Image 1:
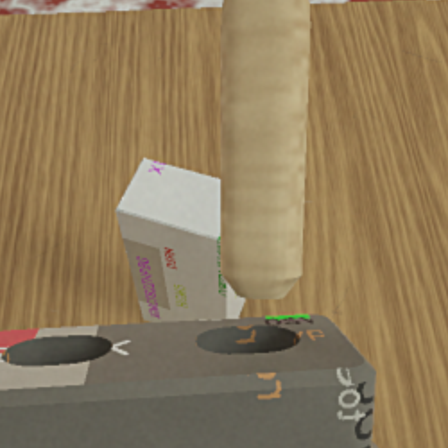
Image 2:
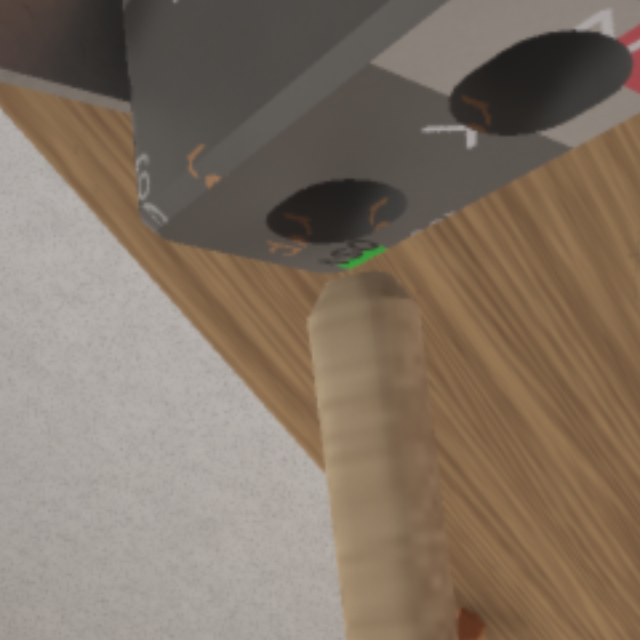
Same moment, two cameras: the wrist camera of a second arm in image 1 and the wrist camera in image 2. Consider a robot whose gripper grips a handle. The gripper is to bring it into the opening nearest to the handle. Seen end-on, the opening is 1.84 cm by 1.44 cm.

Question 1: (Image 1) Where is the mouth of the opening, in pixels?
(247, 338)

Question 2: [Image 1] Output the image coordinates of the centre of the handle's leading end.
(260, 295)

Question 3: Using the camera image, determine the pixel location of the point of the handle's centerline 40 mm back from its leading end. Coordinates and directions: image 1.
(265, 53)

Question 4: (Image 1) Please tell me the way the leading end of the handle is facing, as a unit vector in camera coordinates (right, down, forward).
[0.00, 0.96, 0.28]

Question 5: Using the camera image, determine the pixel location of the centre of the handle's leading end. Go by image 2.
(359, 281)

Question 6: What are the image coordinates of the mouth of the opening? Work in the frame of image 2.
(336, 213)

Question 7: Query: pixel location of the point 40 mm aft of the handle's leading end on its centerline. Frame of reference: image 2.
(397, 600)

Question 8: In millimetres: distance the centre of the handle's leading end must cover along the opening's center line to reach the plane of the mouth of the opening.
6.3 mm

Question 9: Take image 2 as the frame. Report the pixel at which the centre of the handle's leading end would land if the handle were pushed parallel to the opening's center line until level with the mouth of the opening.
(354, 231)

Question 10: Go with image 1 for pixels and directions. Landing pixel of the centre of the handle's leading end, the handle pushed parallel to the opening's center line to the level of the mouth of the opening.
(260, 328)

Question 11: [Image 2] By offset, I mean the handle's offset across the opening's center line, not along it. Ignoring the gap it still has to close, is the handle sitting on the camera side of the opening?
No

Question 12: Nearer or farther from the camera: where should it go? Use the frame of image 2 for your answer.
nearer

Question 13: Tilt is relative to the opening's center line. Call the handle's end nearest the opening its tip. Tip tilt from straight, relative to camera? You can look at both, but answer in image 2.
3.4° toward the camera.

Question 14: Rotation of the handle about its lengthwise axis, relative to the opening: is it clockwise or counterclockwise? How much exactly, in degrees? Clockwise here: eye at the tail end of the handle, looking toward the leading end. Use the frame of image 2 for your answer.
clockwise, 21.5°
